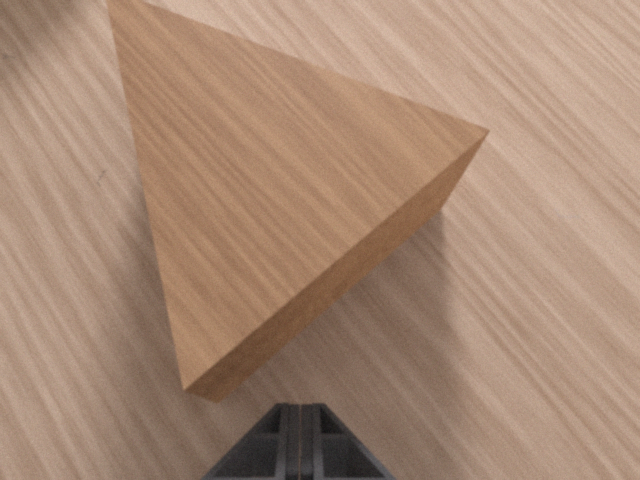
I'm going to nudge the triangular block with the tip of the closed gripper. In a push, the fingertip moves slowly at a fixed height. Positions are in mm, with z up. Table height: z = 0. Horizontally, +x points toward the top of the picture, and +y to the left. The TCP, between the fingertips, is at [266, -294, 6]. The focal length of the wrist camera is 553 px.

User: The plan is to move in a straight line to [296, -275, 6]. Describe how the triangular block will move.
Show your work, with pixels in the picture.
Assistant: The push goes from [300, 417] to [222, 287].
In the picture, it goes mostly up.
The center of mass is at [265, 194]. Projected to the push's height, it's at [268, 217].
The push's line passes left of the center of mass.
Pushing up, left of the center of mass, turns it clockwise.
Answer: It slides, and turns clockwise by about 25° (seen from above).
